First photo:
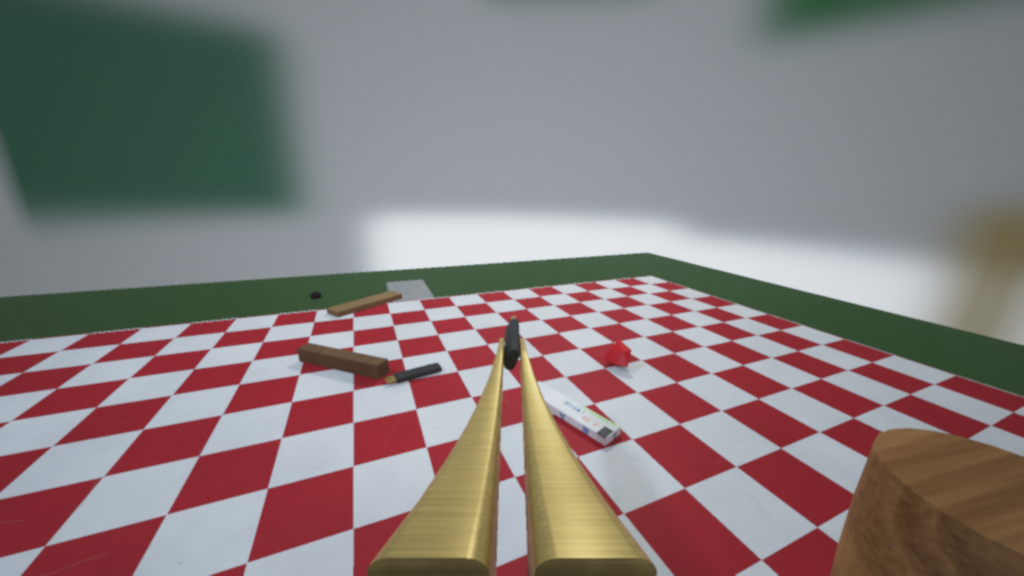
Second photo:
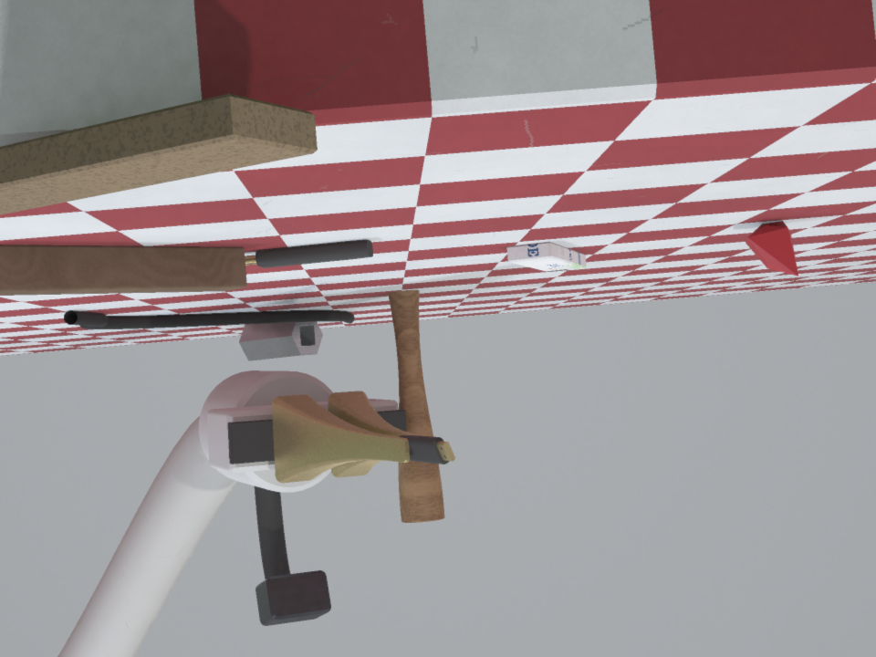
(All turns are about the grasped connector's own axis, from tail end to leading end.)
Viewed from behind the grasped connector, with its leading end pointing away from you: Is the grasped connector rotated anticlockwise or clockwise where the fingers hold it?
Clockwise
